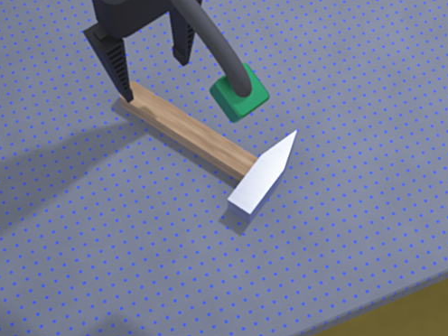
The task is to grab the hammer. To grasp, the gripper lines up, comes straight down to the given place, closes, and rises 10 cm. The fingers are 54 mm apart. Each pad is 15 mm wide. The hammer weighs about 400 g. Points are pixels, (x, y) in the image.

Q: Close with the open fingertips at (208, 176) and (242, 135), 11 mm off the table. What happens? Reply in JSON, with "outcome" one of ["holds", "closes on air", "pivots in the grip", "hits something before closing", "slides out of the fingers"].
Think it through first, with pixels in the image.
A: Way in: clear.
The fingers overlap it by 7 mm from their tips.
Width at the pads: 21 mm
Once gripped, the pads press on it head-on.
Weight: about 400 g
Center of mass: (254, 175), 35 mm horizontally from the middle of where it's gripped
The pads can hold that.
Answer: {"outcome": "holds"}
